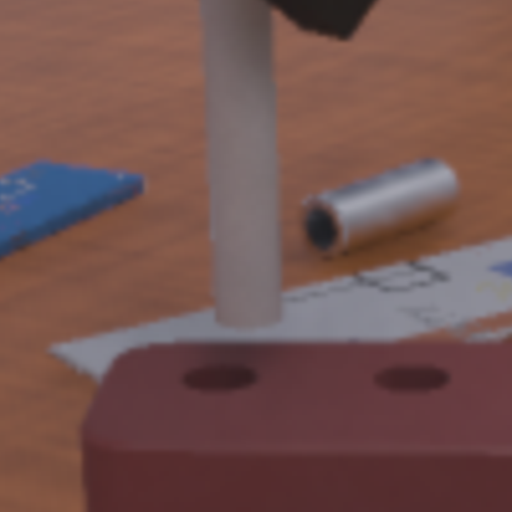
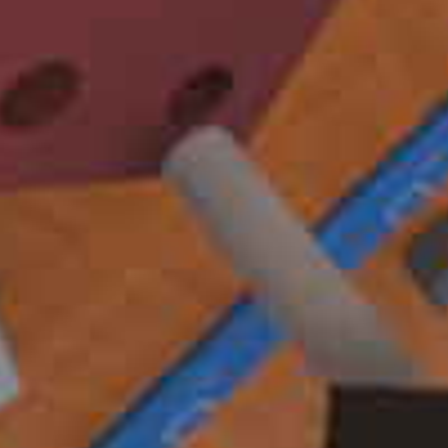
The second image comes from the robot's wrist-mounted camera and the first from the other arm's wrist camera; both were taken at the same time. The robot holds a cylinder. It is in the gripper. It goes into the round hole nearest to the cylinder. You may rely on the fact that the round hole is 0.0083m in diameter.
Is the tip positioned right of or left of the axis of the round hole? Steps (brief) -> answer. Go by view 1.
Tip at x=249, y=318, round hole at x=220, y=378
Gap along the axis ≈ 5.8 mm
Pushed straight in, it lands at x=251, y=368
Its miss has a component of 31.6 px right
Scale that way ≈ 9.21 px/mm
Offset = 31.6 / 9.21 = 3.4 mm
So: Right
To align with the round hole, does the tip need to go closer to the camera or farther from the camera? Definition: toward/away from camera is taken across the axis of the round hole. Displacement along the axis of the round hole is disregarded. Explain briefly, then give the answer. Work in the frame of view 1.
View 1: tip at x=249, y=318, round hole at x=220, y=378
View 2: tip at x=195, y=156, round hole at x=201, y=95
Let g be the gap along the axis, d the offset away from view 1's camera, and s the offset to the right in view 1
s ≈ 3.4 mm
In view 1 it looks 6.4 mm out along the axis: 0.94 g + 0.35 d = 6.4
In view 2 it looks -4.2 mm across the axis (right is positive): -0.77 d - 0.64 s = -4.2
Solving: g = 5.8 mm, d = 2.6 mm
So: Closer
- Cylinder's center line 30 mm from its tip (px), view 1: x=238, y=47
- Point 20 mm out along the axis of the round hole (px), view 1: x=212, y=201
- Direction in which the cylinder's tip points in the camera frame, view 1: [0.07, 0.94, 0.34]
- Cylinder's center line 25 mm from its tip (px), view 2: x=343, y=341
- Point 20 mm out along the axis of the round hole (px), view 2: x=312, y=228
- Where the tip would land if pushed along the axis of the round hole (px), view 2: x=165, y=118
